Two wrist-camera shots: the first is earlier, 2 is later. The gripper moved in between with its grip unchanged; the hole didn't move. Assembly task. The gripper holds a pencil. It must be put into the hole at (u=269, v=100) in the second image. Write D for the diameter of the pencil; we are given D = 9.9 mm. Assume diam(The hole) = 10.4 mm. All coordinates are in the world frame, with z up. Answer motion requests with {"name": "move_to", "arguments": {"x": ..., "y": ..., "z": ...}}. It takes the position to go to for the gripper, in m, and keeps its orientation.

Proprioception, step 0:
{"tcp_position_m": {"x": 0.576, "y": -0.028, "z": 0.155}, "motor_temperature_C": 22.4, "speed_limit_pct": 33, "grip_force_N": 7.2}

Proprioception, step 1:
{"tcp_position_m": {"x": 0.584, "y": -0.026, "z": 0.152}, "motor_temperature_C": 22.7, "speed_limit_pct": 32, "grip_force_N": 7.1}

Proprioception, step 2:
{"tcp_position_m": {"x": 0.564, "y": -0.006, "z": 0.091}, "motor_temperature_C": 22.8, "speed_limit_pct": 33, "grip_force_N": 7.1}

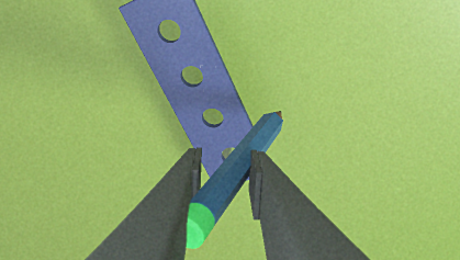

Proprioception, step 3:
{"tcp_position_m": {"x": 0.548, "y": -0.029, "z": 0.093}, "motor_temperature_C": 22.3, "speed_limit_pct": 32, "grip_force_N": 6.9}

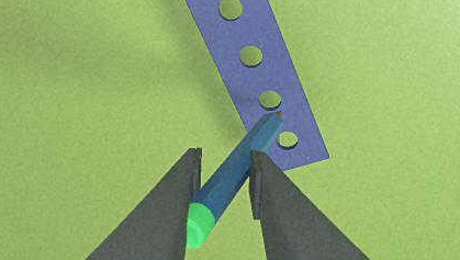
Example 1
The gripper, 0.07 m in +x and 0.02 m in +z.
{"name": "move_to", "arguments": {"x": 0.618, "y": -0.029, "z": 0.113}}
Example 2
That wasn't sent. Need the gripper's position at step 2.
{"x": 0.564, "y": -0.006, "z": 0.091}
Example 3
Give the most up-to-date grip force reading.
6.9 N
